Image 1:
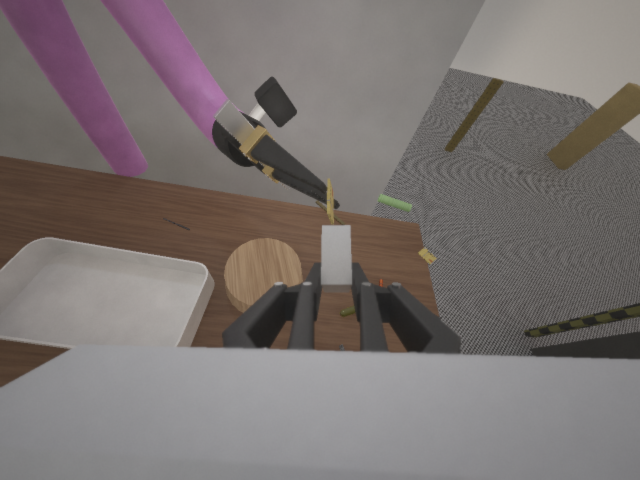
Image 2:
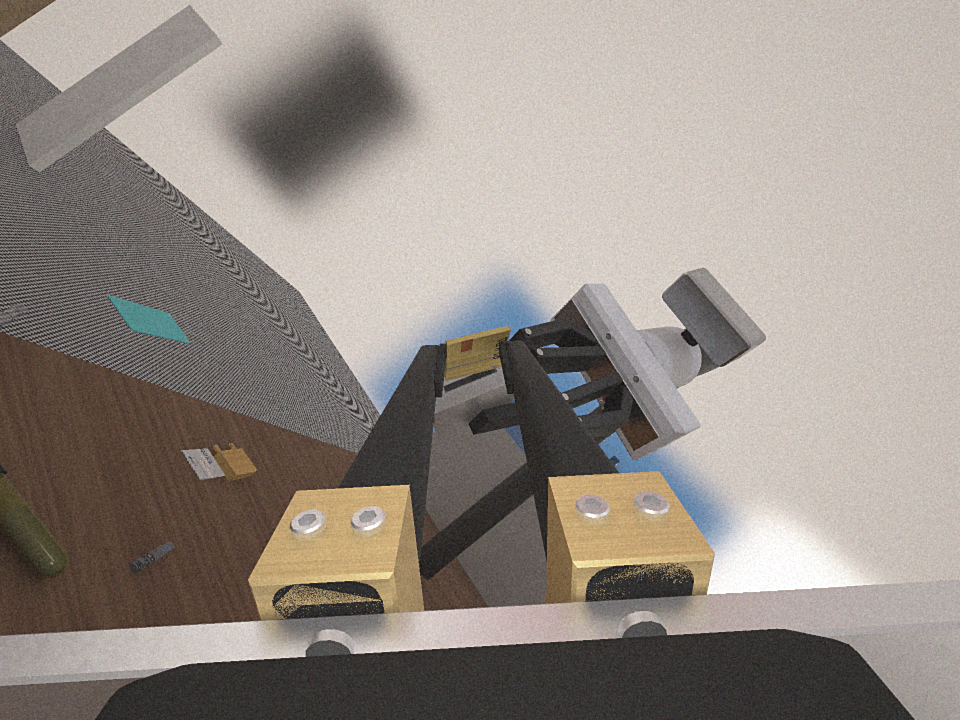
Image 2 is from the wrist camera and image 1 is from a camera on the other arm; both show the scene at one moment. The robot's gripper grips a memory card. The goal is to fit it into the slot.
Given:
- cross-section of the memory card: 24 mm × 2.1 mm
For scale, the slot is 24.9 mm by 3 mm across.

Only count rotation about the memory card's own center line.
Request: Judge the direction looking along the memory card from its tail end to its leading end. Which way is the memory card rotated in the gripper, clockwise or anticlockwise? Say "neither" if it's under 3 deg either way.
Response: Anticlockwise
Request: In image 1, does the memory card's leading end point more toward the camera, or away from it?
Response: Toward
